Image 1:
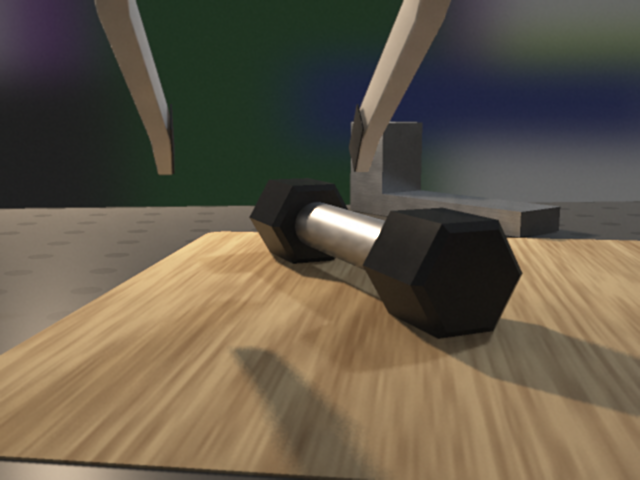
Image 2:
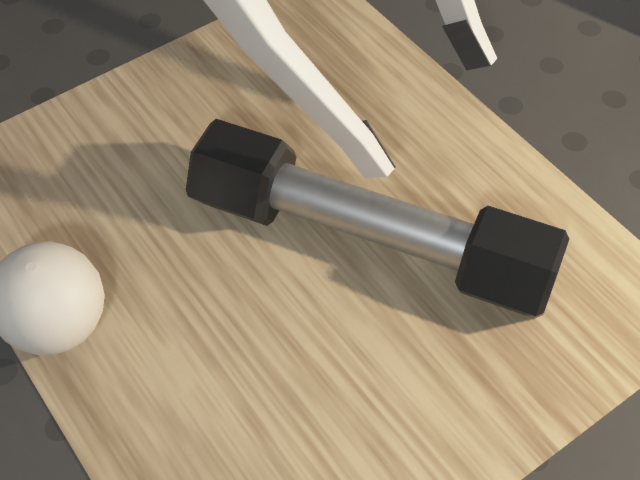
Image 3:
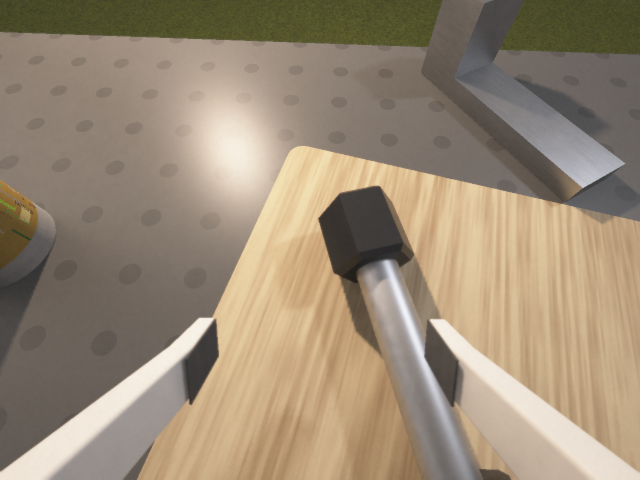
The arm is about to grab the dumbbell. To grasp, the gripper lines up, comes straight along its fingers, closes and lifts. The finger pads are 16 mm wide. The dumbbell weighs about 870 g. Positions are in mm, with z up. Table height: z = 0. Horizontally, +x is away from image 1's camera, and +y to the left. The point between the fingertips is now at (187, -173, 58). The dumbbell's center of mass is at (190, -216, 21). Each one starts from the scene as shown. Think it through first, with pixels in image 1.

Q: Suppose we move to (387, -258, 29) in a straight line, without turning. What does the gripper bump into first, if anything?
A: Path of the gripper's tip: (264, 160) to (401, 182)
Height above the table: 58 mm to 29 mm
After 96 mm, a finger hits the dumbbell at (271, 183).
Answer: The dumbbell

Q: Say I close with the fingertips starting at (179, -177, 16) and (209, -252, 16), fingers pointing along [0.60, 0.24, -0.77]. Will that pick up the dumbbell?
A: Open fingertips: (272, 254) and (427, 243)
Their height above the table: 16 mm
Way in: clear.
The fingers overlap it by 29 mm from their tips.
Width at the pads: 24 mm
Once gripped, the pads press on it head-on.
Weight: about 870 g
Center of mass: (357, 239)
The pads can hold that.
Answer: Yes

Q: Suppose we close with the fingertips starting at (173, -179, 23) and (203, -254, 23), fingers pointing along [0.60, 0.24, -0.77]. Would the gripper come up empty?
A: Open fingertips: (277, 242) and (434, 231)
Their height above the table: 23 mm
Way in: clear.
The fingers overlap it by 20 mm from their tips.
Width at the pads: 23 mm
Once gripped, the pads press on it head-on.
Weight: about 870 g
Center of mass: (357, 239)
The pads can hold that.
Answer: No.
